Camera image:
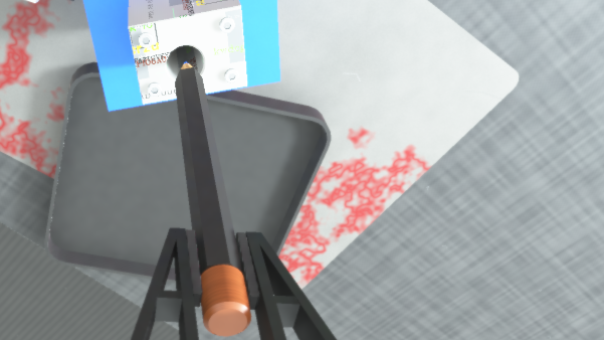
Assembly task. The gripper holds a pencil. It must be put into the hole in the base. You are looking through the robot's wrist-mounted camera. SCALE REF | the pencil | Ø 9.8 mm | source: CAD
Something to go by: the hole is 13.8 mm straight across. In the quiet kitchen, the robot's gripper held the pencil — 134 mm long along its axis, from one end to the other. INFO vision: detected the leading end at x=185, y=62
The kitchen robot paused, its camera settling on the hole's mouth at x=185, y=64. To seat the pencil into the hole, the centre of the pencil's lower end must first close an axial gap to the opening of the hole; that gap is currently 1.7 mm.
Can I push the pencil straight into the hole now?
Yes. It's lined up and straight, so guide it straight in.
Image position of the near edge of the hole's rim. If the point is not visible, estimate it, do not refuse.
x=182, y=46
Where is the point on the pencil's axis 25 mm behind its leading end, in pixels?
x=190, y=92
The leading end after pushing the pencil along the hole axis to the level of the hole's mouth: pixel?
x=185, y=61
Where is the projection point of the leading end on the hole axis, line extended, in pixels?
x=185, y=66
